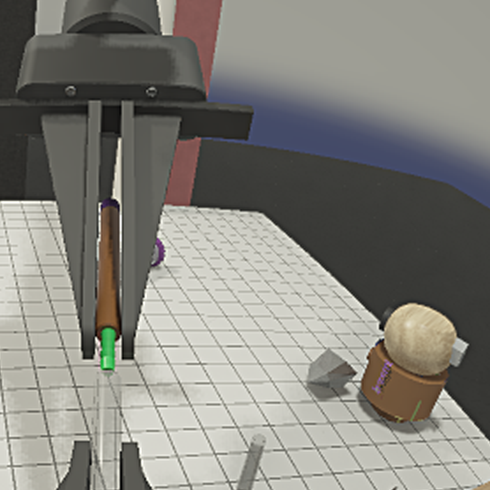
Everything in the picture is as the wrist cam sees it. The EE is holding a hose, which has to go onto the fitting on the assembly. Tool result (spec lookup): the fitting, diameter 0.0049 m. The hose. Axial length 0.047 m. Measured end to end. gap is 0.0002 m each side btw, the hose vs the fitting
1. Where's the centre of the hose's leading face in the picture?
(107, 379)

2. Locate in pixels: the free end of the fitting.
(107, 372)

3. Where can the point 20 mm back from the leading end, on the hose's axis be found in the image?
(106, 428)

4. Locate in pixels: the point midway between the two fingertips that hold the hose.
(105, 459)

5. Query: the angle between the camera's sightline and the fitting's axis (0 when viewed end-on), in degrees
39

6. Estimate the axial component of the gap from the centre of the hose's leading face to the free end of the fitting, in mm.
8.2

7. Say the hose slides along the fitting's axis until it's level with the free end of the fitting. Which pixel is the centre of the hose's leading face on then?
(107, 361)

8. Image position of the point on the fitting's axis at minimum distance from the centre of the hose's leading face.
(107, 389)

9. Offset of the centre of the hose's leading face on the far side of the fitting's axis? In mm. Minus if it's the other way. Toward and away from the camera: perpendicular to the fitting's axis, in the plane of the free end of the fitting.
-3.9

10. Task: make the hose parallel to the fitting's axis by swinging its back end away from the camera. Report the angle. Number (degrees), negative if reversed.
0
